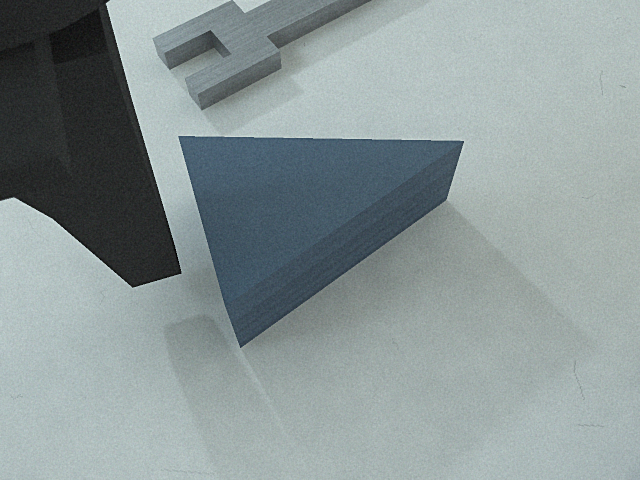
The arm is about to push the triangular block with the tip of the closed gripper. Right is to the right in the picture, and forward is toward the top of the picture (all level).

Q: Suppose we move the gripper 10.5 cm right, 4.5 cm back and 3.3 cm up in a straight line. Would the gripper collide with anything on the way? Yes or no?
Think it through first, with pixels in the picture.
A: Path of the gripper's tip: (155, 269) to (551, 379)
Height above the table: 1.1 cm to 4.4 cm
After 1.3 cm, a finger hits the triangular block at (207, 240).
Answer: Yes
